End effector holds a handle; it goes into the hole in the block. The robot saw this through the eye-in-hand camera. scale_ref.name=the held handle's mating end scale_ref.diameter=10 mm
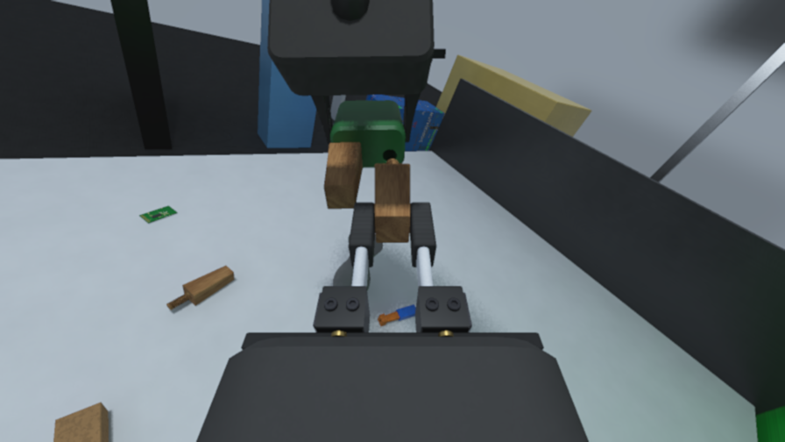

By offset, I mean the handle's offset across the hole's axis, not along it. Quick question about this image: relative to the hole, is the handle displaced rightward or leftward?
It's displaced rightward.

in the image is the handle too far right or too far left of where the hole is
too far right

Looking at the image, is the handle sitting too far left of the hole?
No

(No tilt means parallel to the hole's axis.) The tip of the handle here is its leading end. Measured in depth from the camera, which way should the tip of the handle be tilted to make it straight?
Toward the camera

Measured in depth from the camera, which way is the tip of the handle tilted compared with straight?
Away from the camera

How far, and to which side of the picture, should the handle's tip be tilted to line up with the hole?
3° to the left
